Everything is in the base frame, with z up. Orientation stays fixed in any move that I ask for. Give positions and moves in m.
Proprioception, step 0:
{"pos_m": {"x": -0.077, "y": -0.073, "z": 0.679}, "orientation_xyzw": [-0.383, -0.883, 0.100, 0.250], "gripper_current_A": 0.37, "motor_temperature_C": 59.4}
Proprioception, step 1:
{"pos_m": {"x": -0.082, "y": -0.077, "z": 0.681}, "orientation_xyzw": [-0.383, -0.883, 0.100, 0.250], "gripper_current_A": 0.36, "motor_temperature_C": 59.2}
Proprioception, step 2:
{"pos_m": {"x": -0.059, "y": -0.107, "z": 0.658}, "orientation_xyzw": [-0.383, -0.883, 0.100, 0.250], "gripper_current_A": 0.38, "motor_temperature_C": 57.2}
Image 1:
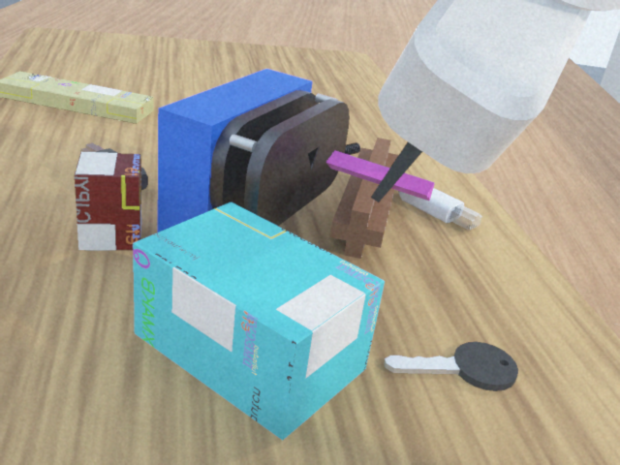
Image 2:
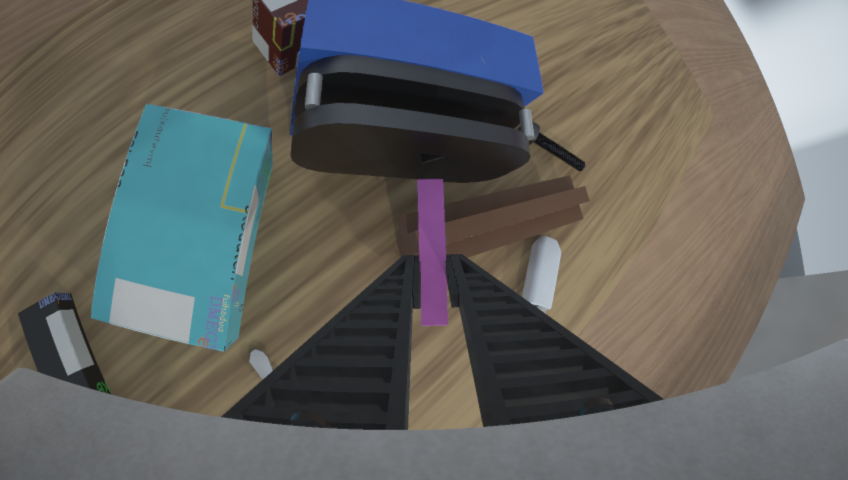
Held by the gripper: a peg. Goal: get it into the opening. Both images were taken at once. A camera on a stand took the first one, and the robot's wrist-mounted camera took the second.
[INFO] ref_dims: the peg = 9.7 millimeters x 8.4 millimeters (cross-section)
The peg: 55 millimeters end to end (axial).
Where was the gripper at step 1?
{"x": -0.082, "y": -0.077, "z": 0.681}
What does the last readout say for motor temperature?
57.2 C
